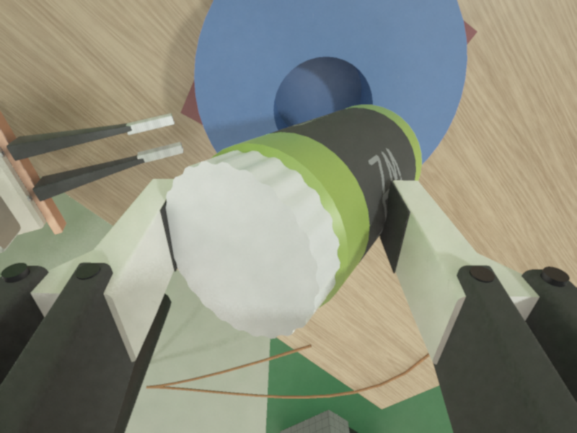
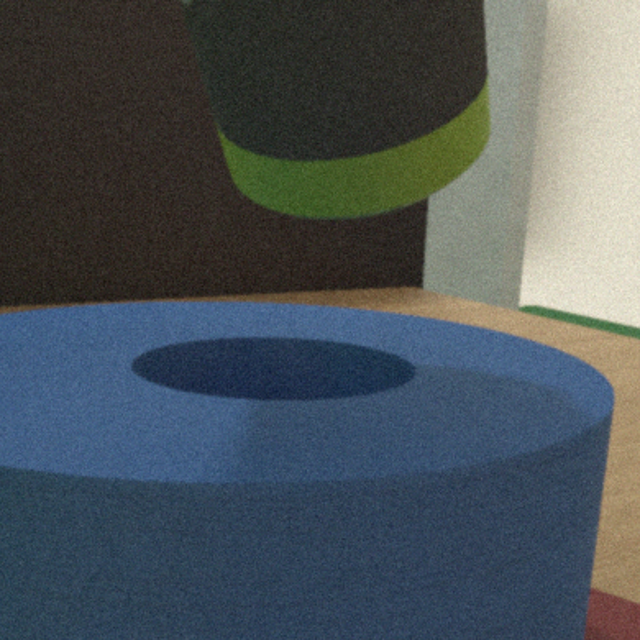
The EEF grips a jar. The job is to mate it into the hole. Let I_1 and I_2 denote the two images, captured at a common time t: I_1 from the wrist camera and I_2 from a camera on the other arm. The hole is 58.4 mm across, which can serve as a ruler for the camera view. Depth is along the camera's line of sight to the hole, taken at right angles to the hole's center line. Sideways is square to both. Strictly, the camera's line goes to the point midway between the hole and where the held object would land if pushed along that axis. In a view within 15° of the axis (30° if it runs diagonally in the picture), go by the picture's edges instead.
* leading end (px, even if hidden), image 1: (365, 161)
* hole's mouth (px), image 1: (322, 110)
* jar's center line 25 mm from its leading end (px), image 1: (346, 174)
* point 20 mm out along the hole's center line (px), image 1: (326, 121)
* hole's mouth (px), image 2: (275, 364)
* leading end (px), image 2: (359, 148)
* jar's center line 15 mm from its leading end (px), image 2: (347, 79)
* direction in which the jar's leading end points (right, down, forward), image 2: [0.16, 0.67, 0.73]
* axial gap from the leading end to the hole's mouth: 43.4 mm
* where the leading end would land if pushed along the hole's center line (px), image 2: (351, 351)
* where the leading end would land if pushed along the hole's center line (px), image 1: (351, 131)
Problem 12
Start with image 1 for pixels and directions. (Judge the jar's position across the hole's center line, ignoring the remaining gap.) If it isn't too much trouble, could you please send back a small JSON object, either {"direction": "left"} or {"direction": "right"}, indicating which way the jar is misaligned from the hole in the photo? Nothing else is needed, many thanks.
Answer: {"direction": "right"}
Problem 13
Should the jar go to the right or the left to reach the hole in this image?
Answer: The left
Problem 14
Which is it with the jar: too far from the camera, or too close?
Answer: Too far from the camera, 19.4 mm.
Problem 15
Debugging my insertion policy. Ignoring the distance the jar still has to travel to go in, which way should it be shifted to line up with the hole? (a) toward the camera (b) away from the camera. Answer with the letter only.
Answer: a
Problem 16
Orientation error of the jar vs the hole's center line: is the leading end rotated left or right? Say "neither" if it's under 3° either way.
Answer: right
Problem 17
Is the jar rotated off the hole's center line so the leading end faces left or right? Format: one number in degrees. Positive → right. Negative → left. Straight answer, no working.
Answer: 24.9
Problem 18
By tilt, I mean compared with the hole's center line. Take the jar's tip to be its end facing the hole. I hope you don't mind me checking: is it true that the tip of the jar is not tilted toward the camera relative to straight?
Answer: Yes
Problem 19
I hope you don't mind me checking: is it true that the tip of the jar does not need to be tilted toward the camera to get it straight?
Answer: No
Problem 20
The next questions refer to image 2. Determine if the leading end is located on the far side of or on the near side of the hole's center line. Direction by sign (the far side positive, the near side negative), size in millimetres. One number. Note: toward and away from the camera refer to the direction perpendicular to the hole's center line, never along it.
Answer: 15.2
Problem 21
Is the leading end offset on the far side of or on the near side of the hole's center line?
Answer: far side
